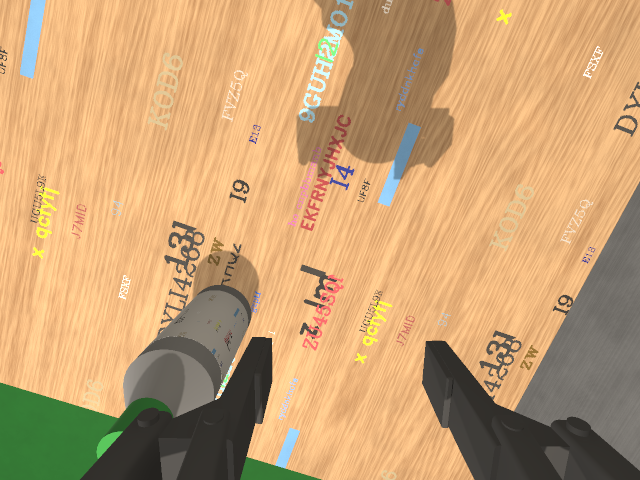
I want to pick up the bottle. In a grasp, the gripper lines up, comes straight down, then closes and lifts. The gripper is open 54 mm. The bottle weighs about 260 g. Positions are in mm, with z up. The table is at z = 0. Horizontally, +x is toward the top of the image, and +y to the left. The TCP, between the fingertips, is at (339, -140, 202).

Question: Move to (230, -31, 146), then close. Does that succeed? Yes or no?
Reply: No

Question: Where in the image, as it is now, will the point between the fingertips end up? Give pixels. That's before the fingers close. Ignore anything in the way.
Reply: (152, 473)

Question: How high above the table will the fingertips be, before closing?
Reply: 146 mm

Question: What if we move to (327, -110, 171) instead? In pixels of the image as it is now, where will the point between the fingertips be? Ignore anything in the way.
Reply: (276, 343)

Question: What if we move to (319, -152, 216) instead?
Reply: (384, 434)
